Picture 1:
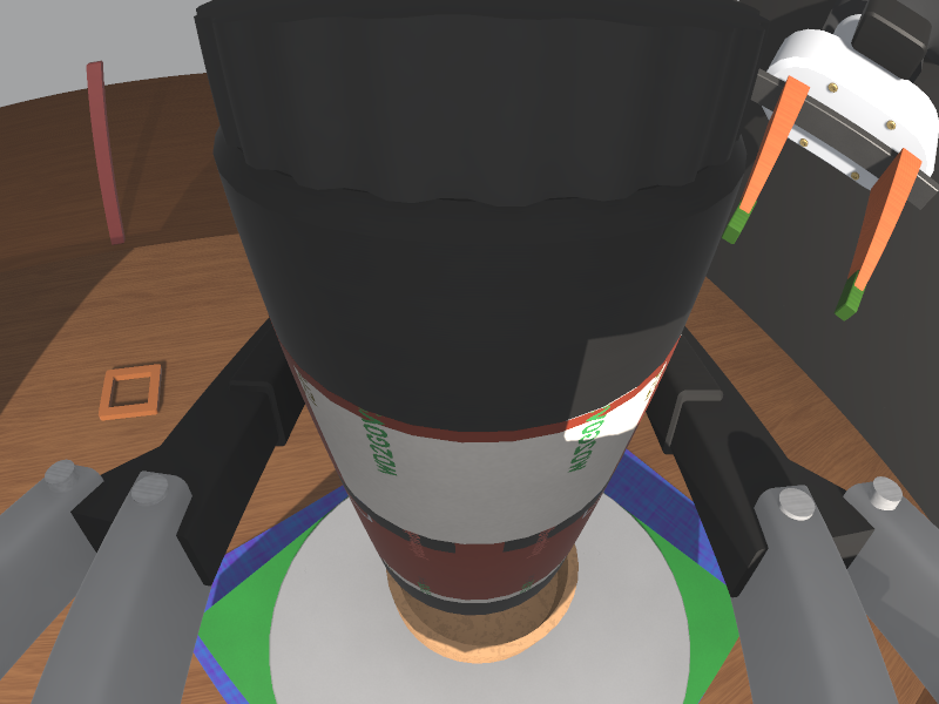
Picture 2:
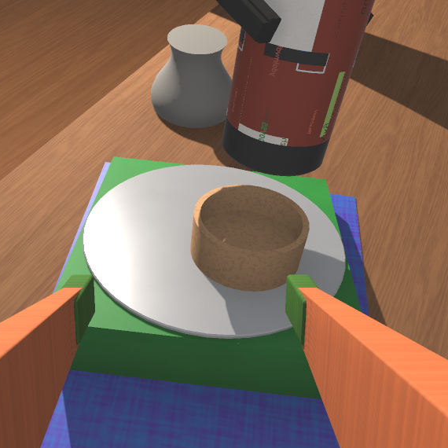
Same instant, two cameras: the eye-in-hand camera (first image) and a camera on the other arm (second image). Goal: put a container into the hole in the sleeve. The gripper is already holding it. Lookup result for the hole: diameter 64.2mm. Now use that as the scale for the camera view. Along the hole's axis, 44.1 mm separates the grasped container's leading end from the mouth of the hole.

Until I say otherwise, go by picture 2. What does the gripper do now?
Swing the container's back end 2.0 degrees left and 2.1 degrees closer to the camera, pivoting on its leading end. Move the container 4 mm left and 5 mm closer to the camera. Then guide it straight in.
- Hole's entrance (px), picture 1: [483, 562]
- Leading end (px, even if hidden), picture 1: [472, 520]
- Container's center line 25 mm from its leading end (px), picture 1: [473, 484]
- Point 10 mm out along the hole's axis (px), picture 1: [485, 554]
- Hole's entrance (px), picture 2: [251, 216]
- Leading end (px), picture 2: [271, 151]
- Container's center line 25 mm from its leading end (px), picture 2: [281, 110]
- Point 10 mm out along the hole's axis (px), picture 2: [253, 203]
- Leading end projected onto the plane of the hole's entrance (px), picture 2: [258, 213]
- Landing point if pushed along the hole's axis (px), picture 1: [465, 561]
